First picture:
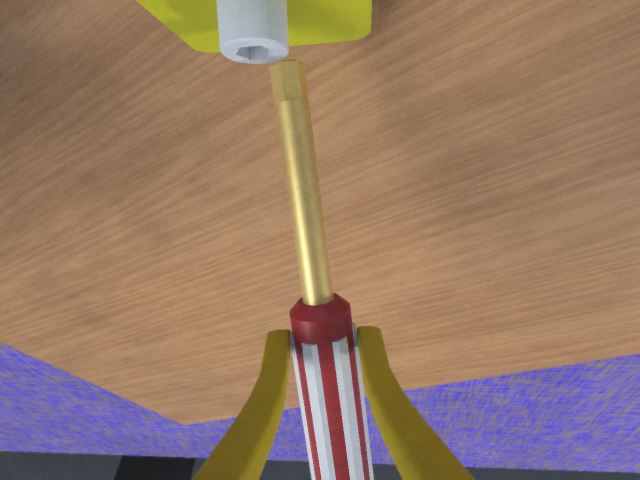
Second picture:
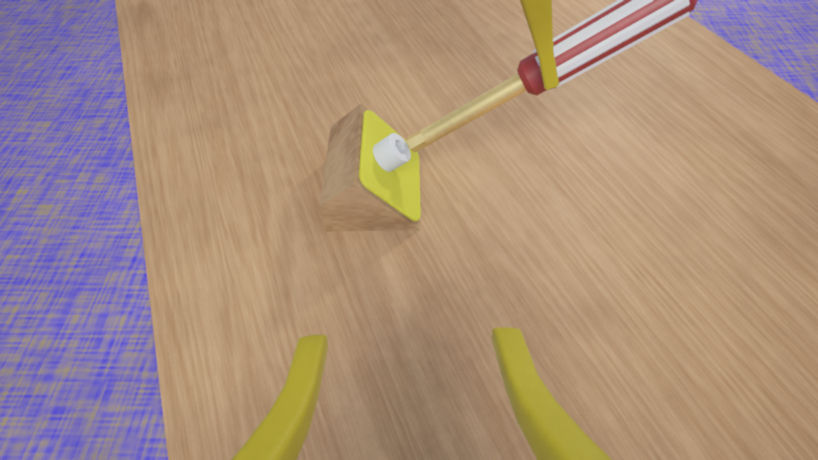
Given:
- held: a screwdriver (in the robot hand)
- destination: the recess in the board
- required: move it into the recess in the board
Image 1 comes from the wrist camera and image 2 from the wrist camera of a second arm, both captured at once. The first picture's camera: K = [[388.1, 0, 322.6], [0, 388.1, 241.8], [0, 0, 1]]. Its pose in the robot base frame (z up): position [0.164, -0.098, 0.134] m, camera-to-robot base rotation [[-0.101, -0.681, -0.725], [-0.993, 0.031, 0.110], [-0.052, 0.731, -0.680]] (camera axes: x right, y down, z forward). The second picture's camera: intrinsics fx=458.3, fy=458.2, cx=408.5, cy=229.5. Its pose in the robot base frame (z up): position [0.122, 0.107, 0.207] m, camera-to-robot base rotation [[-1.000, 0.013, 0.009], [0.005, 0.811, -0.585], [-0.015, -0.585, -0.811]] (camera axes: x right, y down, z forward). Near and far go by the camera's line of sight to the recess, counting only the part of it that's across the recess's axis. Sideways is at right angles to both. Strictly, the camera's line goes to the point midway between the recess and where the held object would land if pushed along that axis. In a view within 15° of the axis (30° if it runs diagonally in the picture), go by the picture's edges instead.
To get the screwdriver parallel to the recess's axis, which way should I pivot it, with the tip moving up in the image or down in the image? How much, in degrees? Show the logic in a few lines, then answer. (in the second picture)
Tip at [410, 145]
50 mm back along its center line: [492, 99]
If it were straight, that would be at [487, 96]
The difference has a component of 4.6 px down in the image
At about 2.03 px/mm, that's 4.6 / 2.03 = 2.3 mm
Its back end leans asin(2.3 / 50) = 3° that way, so its tip points up in the image
=> down, 3°

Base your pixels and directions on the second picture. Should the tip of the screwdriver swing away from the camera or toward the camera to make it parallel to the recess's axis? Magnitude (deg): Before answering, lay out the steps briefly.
If it were straight, the screwdriver would be seen about 64° from end-on
It's seen about 70° from end-on
Its back end leans 70 - 64 = 6° away from the camera, so its tip points toward the camera
=> away, 6°

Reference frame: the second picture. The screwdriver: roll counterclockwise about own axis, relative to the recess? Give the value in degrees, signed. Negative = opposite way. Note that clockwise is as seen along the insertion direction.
-17

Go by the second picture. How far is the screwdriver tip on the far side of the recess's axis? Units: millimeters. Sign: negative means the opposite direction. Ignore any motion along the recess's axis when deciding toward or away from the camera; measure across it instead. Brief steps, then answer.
The second picture: tip at [410, 145], recess at [400, 146]
The first picture: tip at [286, 63], recess at [255, 52]
Let g be the gap along the axis, d the offset away from the second picture's camera, and s the offset downward in the second picture
s ≈ 2.1 mm
In the second picture it looks 4.9 mm out along the axis: 0.89 g + 0.46 d = 4.9
In the first picture it looks 8.0 mm across the axis (right is positive): 0.93 d - 0.36 s = 8.0
Solving: g = 0.6 mm, d = 9.4 mm
=> 9.4
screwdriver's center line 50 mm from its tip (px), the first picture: [311, 245]
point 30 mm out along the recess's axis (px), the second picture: [445, 118]
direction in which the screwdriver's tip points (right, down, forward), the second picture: [-0.82, 0.39, 0.42]
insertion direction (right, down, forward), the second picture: [-0.76, 0.38, 0.53]
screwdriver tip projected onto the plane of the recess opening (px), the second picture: [409, 146]
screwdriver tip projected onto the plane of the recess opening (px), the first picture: [286, 60]

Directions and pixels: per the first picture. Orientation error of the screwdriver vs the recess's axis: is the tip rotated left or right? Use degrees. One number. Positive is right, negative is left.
-5

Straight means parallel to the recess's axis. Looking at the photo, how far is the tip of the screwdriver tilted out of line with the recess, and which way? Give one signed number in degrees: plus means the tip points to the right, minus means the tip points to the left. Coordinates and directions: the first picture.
-5°
